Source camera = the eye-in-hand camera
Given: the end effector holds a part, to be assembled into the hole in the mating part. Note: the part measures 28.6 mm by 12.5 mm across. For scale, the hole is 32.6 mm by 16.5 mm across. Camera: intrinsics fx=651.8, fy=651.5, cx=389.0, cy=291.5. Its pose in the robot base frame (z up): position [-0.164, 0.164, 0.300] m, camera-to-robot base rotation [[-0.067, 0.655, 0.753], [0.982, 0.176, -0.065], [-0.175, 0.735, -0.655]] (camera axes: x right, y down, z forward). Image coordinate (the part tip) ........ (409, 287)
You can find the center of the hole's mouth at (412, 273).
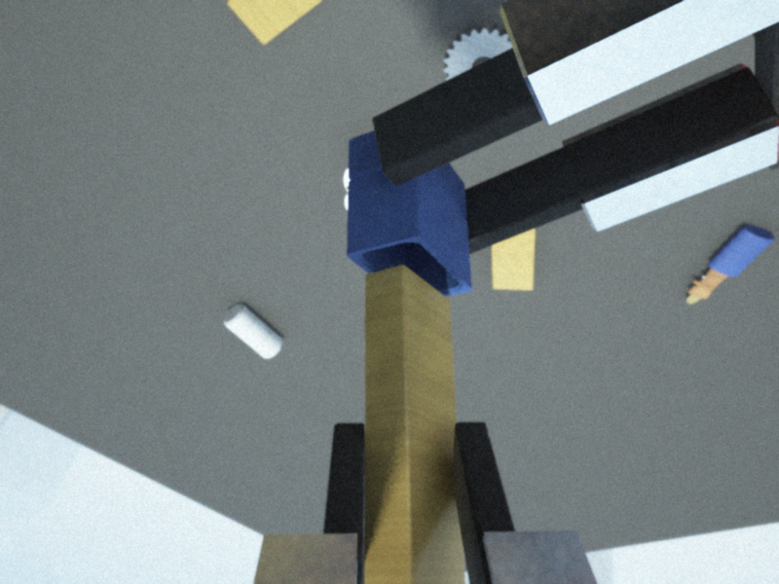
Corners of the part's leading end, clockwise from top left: (366, 273), (402, 263), (448, 299), (415, 307)
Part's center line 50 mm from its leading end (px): (414, 468)
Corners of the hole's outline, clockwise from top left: (357, 256), (415, 241), (462, 289), (411, 300)
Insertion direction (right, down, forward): [-0.01, -0.91, 0.41]
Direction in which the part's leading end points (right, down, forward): [-0.01, -0.91, 0.41]
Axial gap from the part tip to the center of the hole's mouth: 1.7 mm
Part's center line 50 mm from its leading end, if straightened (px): (414, 468)
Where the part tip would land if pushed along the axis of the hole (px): (409, 281)
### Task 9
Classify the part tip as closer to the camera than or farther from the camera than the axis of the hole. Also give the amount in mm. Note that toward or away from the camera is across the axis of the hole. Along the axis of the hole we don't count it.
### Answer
Farther, 5.1 mm
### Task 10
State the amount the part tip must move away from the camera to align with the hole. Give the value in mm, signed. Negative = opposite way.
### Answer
-5.1
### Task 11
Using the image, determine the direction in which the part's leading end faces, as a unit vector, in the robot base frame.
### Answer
[-0.29, -0.20, -0.94]
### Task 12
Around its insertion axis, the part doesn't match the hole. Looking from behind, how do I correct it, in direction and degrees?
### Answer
Clockwise by 3.9°
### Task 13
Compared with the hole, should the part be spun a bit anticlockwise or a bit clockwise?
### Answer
clockwise
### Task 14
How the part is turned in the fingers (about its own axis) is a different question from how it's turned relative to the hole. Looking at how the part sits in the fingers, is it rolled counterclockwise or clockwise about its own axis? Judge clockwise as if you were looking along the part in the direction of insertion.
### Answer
Counterclockwise
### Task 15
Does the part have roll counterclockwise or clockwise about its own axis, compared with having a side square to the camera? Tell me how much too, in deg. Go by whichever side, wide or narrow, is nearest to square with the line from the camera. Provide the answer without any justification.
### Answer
Counterclockwise, 28.7°
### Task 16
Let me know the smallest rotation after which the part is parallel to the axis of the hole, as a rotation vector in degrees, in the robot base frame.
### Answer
[0, 0, 0]
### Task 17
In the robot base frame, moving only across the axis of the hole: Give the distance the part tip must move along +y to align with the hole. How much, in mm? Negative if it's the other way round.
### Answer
0.8
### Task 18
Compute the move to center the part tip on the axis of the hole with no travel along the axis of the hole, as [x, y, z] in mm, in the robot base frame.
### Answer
[-4.9, 0.8, 1.3]
